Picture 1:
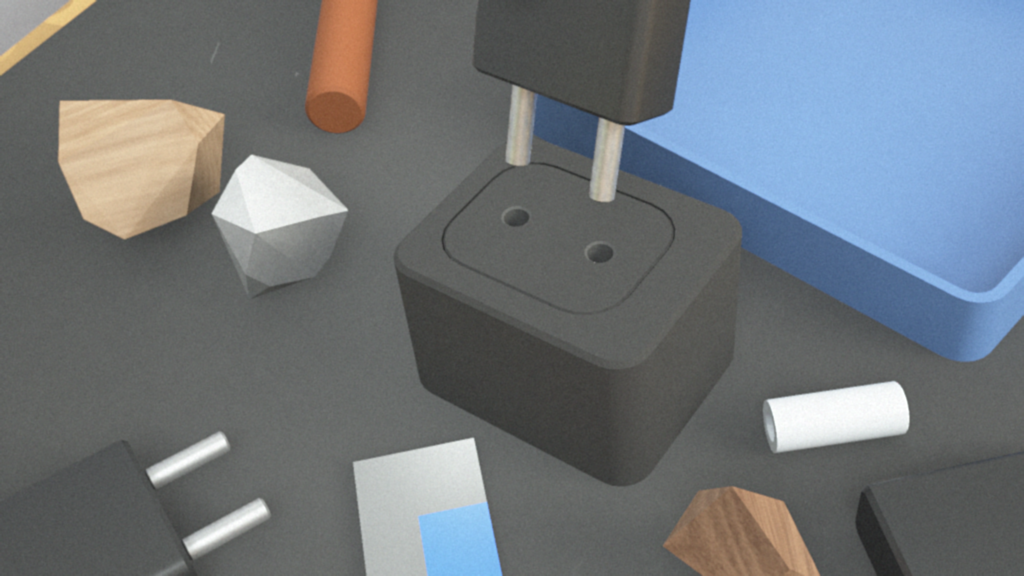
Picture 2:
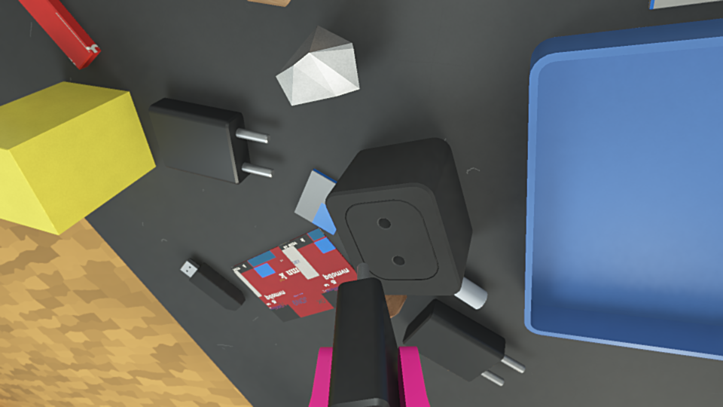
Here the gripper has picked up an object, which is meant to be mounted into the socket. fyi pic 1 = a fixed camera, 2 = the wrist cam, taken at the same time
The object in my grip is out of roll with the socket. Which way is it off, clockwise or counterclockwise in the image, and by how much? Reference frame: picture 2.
Clockwise, by 7°.
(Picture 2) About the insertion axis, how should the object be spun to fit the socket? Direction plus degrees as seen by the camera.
CCW 7°
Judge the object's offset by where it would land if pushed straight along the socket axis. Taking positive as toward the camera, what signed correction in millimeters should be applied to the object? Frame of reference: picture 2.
+6.8 mm
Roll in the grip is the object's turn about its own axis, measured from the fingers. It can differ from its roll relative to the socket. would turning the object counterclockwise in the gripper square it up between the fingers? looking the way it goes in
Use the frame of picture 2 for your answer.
no
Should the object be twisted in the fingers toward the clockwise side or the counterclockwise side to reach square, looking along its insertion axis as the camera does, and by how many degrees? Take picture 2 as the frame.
the clockwise side, 11 degrees
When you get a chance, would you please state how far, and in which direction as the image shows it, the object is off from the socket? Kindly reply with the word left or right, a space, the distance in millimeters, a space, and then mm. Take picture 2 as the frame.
left 1.2 mm
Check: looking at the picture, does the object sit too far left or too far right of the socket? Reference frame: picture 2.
Too far left
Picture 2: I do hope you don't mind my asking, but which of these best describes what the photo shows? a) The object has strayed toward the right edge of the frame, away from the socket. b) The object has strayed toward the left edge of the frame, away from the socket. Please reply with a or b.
b
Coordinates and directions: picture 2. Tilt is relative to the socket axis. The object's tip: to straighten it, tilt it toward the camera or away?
Toward, by 15°.
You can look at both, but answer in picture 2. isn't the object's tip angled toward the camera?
no
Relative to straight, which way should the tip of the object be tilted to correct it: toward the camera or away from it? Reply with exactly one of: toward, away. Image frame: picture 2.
toward
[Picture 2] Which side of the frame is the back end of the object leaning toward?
Right
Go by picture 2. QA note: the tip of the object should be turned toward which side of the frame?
Right
